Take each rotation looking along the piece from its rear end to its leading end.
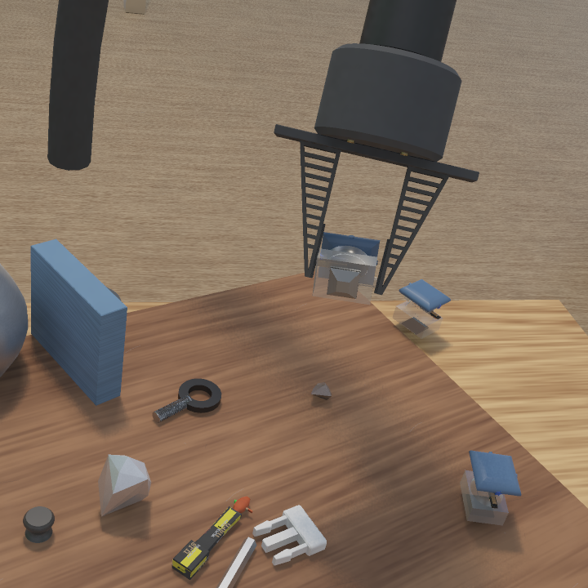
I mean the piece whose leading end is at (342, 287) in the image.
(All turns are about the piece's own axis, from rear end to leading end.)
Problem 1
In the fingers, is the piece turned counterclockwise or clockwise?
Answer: clockwise
